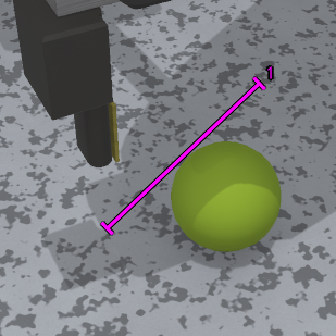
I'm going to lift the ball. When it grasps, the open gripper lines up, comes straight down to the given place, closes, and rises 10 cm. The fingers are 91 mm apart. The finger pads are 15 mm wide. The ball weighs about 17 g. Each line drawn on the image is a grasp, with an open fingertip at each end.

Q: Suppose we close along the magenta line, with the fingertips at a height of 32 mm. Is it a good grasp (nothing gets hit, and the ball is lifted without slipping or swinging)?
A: No
